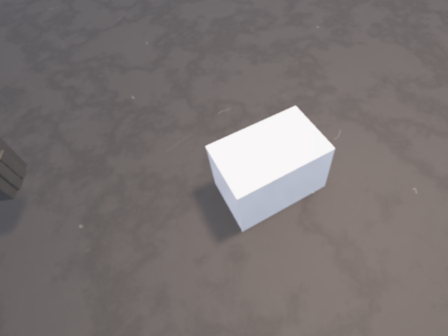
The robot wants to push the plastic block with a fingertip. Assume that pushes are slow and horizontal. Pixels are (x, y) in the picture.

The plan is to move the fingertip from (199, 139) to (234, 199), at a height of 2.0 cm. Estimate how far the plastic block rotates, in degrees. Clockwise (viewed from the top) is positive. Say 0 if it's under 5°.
-46

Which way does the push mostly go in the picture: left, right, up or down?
down
